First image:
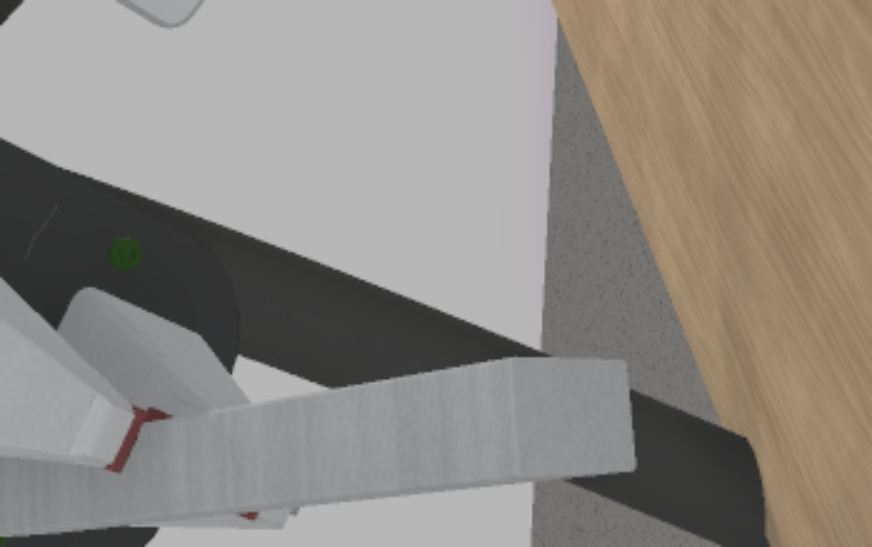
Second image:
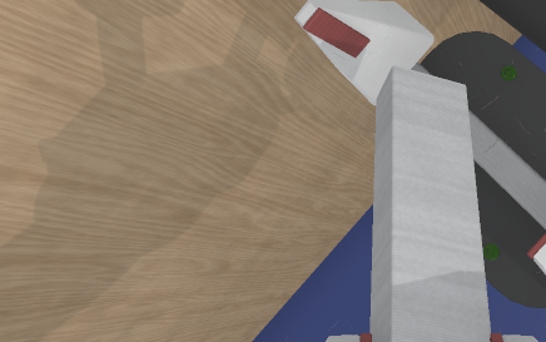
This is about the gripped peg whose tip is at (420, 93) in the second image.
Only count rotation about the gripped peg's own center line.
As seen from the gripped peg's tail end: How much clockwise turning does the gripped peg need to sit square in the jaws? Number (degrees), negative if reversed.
-18.8
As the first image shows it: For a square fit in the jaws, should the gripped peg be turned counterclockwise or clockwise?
clockwise
